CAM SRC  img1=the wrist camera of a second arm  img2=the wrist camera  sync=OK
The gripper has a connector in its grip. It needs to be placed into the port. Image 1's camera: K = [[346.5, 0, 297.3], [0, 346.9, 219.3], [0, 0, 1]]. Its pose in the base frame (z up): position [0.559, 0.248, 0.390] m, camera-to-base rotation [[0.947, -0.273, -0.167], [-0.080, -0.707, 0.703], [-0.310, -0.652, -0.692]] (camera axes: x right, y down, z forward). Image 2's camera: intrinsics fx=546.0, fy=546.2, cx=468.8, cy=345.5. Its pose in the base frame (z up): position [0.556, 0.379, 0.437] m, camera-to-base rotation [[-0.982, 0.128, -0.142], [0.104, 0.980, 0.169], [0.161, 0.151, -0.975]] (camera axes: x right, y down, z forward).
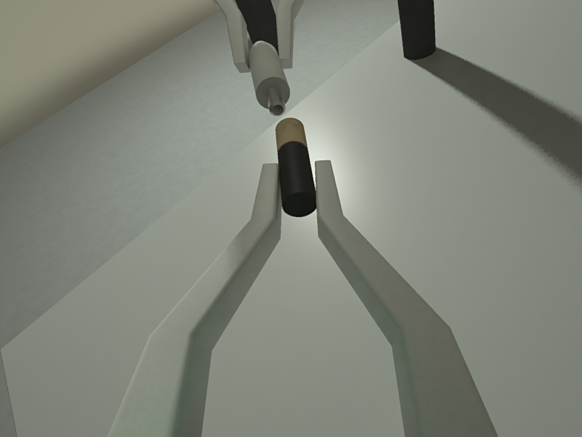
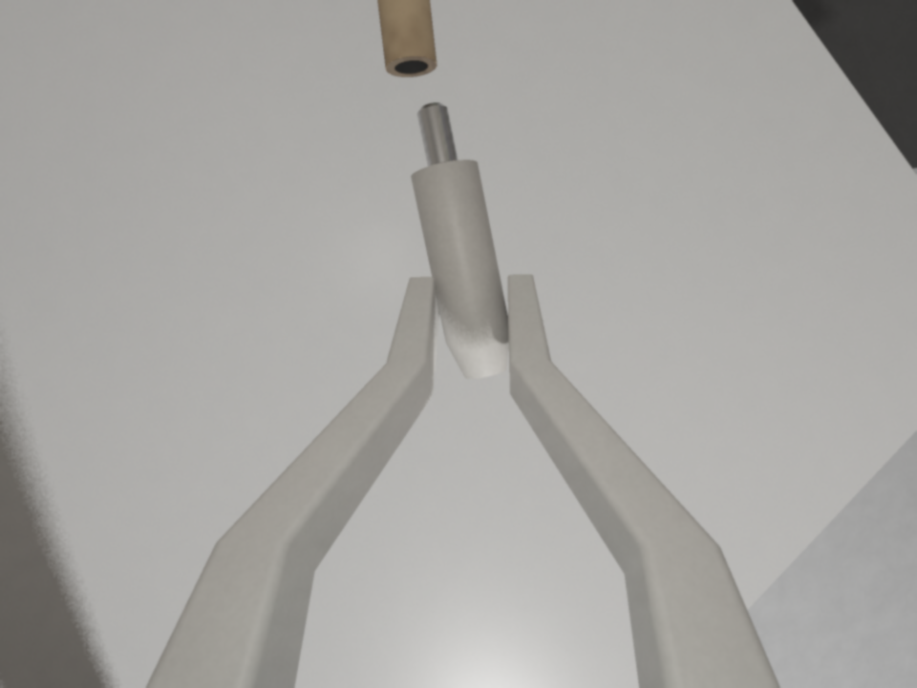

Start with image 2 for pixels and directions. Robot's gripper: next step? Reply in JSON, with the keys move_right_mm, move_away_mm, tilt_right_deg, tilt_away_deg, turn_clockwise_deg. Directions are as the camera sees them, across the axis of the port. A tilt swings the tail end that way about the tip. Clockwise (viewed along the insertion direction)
{"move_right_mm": -2.7, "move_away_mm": 3.1, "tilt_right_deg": -5, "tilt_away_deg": 0, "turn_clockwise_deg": 0}

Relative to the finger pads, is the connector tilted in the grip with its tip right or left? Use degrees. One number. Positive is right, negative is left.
-10
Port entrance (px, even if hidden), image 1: [289, 130]
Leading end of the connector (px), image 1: [277, 110]
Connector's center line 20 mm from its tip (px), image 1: [269, 81]
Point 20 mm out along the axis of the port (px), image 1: [285, 97]
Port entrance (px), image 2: [411, 67]
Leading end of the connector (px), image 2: [431, 106]
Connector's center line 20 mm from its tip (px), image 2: [454, 221]
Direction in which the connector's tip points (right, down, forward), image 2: [-0.20, -0.97, -0.11]
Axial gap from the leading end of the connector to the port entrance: 8.0 mm
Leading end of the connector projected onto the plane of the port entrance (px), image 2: [425, 58]
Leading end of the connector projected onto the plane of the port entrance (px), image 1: [279, 124]

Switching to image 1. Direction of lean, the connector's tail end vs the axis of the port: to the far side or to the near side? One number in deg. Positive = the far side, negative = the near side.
+1

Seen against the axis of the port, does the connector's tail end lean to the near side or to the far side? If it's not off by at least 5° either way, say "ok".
ok
